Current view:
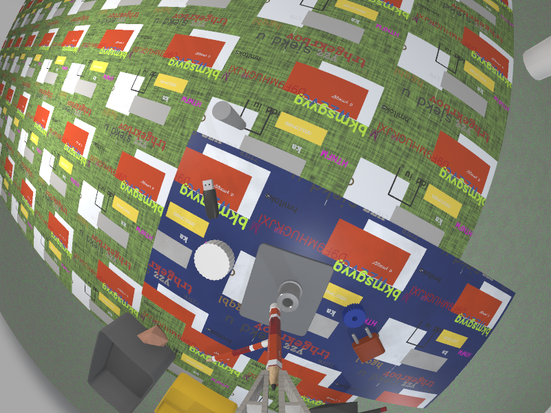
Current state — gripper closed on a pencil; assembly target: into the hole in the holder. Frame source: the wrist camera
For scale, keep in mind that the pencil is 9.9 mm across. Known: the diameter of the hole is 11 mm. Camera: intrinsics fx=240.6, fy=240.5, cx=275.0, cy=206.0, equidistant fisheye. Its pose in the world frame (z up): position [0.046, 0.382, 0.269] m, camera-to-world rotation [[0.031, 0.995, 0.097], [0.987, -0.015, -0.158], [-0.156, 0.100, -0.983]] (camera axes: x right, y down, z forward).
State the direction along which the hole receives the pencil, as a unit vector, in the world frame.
[0.00, 0.00, -1.00]
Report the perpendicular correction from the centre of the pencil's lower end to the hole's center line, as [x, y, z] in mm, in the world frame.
[6.5, 10.1, 0.0]
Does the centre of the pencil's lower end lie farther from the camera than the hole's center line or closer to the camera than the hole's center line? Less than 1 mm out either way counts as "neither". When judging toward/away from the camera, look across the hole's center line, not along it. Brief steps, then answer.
Leading end at x=275, y=307, hole at x=287, y=303
Gap along the axis ≈ 21.2 mm
Pushed straight in, it lands at x=278, y=297
Its miss has a component of 3.0 px closer to the camera
Scale that way ≈ 0.8 px/mm
Offset = 3.0 / 0.8 = 3.8 mm
Final answer: closer
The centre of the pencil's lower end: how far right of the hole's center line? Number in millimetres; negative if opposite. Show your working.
Leading end at x=275, y=307, hole at x=287, y=303
Gap along the axis ≈ 21.2 mm
Pushed straight in, it lands at x=278, y=297
Its miss has a component of 10.6 px left
Scale that way ≈ 0.93 px/mm
Offset = 10.6 / 0.93 = 11.4 mm
Final answer: -11.4
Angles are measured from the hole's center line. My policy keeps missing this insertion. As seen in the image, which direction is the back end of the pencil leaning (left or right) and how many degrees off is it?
Right, 7 degrees
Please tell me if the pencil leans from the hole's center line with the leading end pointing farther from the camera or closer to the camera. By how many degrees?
farther, 8°
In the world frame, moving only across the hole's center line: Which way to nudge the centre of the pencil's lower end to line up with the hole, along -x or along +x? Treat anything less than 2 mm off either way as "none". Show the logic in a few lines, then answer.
Move right ≈ 11.4 mm, along [0.25, 0.97, 0.00]
Move farther from the camera ≈ 3.7 mm, along [0.97, -0.25, 0.00]
x: 11.4 × 0.25 + 3.7 × 0.97 = 6.4 mm
Final answer: +x
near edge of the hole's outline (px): x=288, y=298
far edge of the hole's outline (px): x=286, y=307
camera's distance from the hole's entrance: 26.5 cm
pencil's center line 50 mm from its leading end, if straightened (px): x=265, y=335
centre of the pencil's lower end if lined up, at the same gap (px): x=285, y=312
